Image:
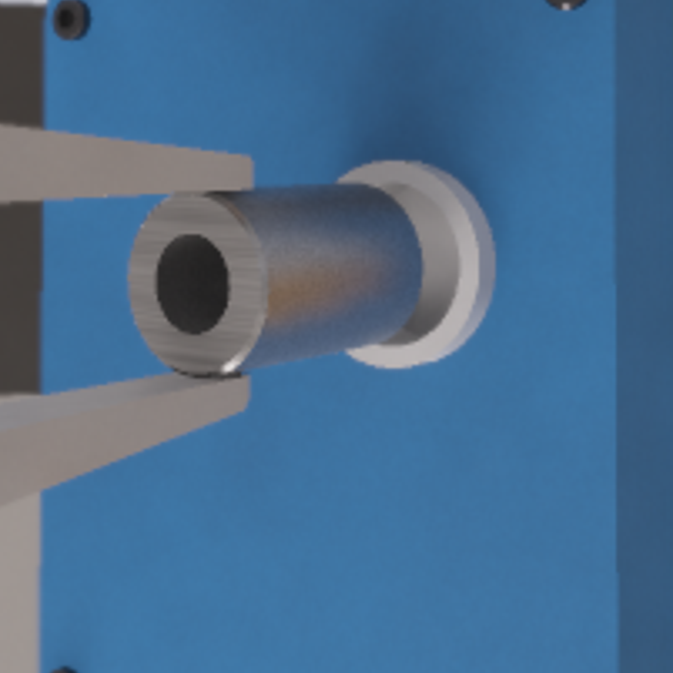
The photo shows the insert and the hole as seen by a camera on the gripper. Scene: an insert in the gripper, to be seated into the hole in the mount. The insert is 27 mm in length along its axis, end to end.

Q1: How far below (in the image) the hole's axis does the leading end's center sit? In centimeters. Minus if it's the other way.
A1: -0.03

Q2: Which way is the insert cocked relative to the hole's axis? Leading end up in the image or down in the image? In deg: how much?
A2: Up, 1 degree

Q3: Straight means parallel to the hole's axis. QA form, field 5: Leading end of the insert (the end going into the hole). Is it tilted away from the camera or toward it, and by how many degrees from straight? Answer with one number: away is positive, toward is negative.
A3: -5°

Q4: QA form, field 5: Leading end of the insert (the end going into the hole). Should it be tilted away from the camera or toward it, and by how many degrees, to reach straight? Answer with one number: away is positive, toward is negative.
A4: 5°
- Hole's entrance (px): (387, 264)
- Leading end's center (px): (355, 264)
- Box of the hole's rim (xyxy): [319, 182, 459, 346]
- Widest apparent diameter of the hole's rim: 165 px
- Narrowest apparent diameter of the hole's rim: 140 px
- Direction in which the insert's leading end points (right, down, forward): [0.55, 0.01, 0.83]
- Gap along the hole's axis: 0.73 cm
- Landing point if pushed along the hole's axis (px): (387, 261)
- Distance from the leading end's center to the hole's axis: 0.03 cm
